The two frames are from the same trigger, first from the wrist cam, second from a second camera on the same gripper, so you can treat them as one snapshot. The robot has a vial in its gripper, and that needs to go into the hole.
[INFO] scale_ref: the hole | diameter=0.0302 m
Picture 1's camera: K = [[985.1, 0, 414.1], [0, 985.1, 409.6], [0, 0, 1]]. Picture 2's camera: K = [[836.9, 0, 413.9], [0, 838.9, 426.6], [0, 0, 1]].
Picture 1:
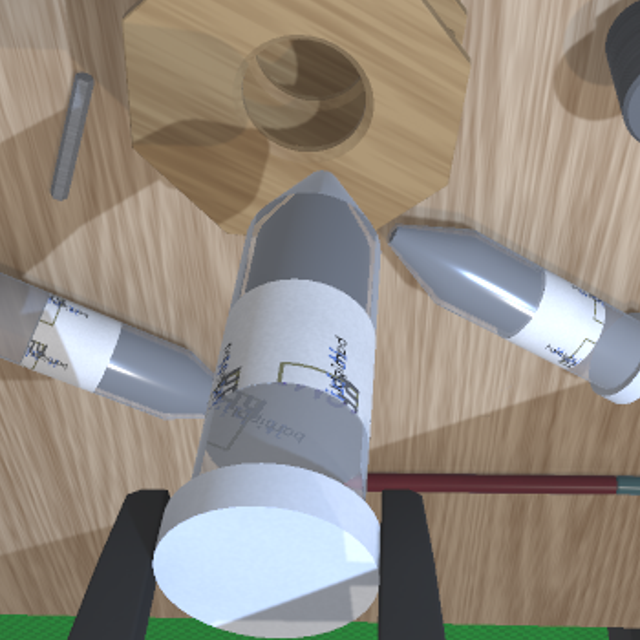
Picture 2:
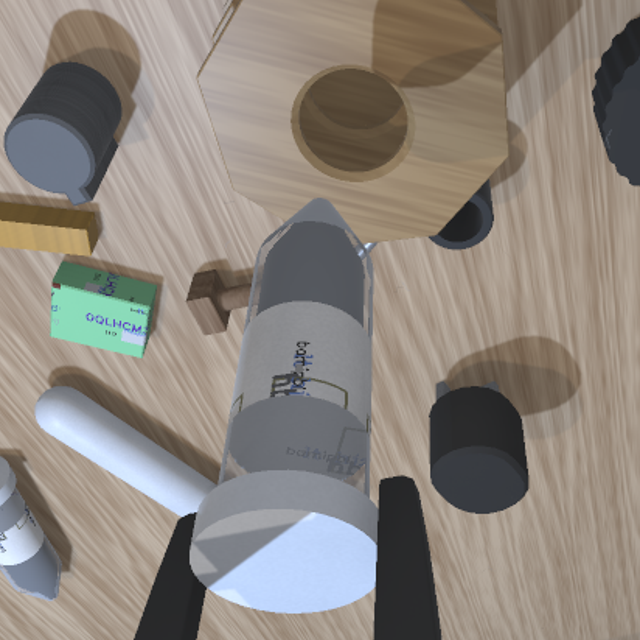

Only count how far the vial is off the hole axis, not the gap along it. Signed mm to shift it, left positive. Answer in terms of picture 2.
-5.9 mm

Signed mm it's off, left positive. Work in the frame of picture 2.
5.9 mm

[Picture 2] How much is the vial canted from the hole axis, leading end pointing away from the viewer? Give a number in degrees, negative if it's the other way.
-1

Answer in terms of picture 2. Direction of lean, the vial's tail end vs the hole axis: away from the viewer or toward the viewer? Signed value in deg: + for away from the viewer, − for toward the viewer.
1

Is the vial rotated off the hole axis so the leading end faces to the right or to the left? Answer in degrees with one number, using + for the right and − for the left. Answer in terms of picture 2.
-1

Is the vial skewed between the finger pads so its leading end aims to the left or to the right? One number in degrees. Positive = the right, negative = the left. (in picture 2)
-1

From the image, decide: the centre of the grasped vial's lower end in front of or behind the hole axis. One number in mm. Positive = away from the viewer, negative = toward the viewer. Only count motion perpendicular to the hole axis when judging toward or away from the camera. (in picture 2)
4.2

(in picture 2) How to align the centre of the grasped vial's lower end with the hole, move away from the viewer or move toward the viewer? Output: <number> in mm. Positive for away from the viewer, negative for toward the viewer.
-4.2
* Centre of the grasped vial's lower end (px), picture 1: [322, 183]
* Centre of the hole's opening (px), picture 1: [303, 102]
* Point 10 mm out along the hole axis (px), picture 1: [300, 124]
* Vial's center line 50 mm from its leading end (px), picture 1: [301, 335]
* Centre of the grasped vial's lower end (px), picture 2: [320, 209]
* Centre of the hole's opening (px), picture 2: [353, 126]
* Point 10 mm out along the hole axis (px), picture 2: [351, 144]
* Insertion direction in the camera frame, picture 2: [0.00, -0.73, 0.68]
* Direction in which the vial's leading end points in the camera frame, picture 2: [-0.02, -0.75, 0.66]
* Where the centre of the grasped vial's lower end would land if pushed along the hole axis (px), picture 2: [330, 137]
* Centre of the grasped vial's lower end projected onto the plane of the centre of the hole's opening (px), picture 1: [332, 97]
